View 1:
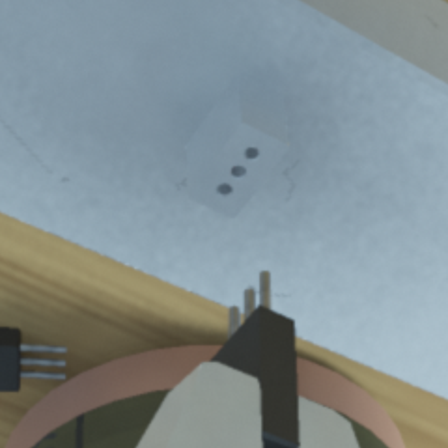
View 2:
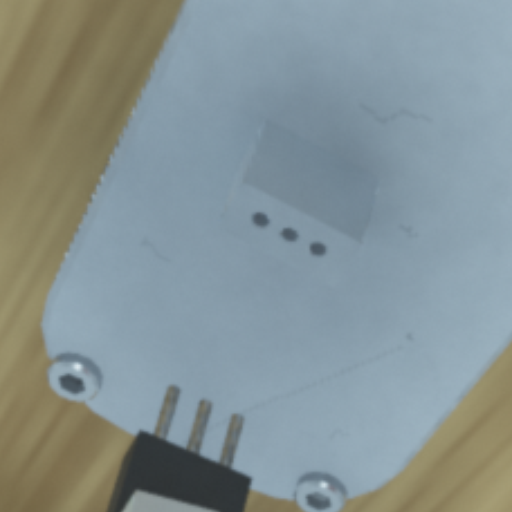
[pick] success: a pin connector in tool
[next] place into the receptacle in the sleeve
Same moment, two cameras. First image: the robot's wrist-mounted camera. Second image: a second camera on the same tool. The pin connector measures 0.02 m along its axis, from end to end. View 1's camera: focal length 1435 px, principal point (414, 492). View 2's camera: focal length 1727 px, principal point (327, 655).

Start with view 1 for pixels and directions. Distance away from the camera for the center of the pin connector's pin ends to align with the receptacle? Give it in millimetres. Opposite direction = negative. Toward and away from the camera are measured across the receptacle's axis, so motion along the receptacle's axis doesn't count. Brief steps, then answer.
View 1: leading end at (249, 292), receptacle at (238, 172)
View 2: leading end at (206, 403), receptacle at (289, 235)
Let g be the gap along the axis, d the offset away from view 1's camera, and s the offset to the right in view 1
s ≈ 0.2 mm
In view 1 it looks 10.3 mm out along the axis: 0.62 g + 0.78 d = 10.3
In view 2 it looks 13.2 mm out along the axis: 0.67 g - 0.31 d - 0.68 s = 13.2
Solving: g = 19.0 mm, d = -1.9 mm
Answer: 1.9
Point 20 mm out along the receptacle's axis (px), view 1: (248, 315)
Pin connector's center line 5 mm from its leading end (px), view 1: (250, 333)
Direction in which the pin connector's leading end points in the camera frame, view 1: [-0.08, -0.79, 0.60]
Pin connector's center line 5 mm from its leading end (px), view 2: (191, 455)
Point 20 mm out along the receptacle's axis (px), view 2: (229, 416)
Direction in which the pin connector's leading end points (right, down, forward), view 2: [0.17, -0.82, 0.55]
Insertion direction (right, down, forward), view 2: [0.20, -0.79, 0.58]
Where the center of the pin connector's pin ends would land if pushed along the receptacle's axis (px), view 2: (265, 233)
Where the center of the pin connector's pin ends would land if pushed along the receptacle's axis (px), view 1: (239, 156)
